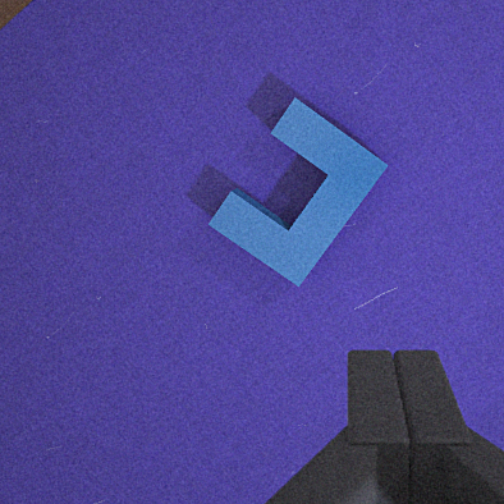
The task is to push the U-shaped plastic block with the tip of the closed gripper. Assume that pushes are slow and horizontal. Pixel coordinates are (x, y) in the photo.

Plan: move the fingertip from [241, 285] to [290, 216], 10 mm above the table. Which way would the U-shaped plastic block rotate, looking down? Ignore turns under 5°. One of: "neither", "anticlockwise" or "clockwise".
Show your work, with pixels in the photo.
In the photo, it goes mostly up.
The center of mass is at [305, 198].
The push's line passes through the center of mass.
Pushing up, through the center of mass, slides it with almost no turn.
Answer: neither
